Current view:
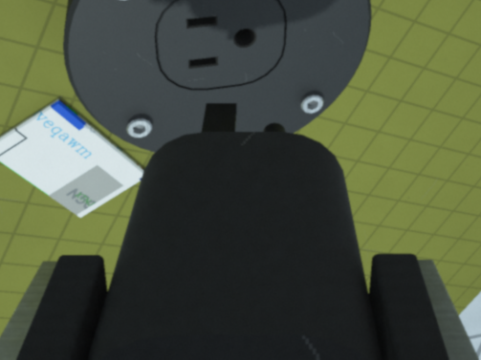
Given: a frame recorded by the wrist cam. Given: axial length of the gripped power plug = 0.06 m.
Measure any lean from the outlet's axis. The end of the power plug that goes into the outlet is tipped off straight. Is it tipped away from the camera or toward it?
away
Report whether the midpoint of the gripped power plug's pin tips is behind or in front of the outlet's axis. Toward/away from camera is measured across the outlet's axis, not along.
Behind
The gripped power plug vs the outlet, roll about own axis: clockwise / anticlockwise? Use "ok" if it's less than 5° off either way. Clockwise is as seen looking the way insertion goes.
ok
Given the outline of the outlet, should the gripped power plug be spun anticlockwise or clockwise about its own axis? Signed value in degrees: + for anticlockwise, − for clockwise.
0
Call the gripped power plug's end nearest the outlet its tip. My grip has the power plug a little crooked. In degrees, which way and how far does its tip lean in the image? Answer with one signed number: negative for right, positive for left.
-10°
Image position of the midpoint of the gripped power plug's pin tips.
(246, 131)
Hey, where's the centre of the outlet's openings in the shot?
(222, 40)
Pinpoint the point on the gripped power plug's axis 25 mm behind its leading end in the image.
(242, 216)
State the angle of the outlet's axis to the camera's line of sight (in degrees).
37
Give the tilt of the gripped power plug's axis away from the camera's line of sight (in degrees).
34
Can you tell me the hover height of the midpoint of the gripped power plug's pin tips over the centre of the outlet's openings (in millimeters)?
31.9
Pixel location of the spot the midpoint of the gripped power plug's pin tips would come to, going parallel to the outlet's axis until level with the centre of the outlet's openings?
(222, 43)
